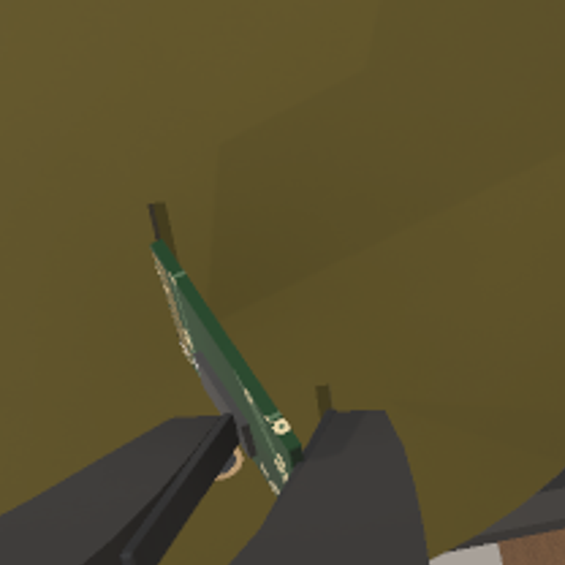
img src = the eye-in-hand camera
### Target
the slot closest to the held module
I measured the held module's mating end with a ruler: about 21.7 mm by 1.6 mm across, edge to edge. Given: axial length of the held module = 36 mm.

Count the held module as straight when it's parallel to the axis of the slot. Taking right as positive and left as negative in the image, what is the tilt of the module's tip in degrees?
-22°
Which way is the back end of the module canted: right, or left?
It's canted right.
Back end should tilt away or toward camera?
toward
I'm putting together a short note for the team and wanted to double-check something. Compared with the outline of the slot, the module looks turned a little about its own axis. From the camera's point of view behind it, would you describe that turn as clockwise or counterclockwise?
Counterclockwise
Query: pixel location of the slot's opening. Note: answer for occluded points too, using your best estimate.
(173, 276)
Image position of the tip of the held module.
(173, 298)
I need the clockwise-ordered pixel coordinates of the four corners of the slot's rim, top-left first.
(147, 203), (165, 201), (196, 342), (180, 344)
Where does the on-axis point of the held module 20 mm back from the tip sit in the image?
(244, 405)
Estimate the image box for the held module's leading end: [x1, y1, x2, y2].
[148, 238, 195, 353]
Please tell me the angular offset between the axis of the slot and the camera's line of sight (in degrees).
33°
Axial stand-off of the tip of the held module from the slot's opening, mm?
5 mm
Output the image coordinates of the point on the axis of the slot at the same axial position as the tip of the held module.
(173, 298)
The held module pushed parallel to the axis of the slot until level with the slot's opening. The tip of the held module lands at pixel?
(173, 276)
